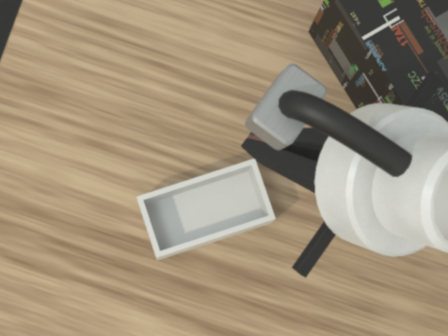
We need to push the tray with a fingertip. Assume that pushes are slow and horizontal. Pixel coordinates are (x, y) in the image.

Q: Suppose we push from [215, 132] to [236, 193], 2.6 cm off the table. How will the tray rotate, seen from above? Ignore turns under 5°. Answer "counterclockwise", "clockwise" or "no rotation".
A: clockwise
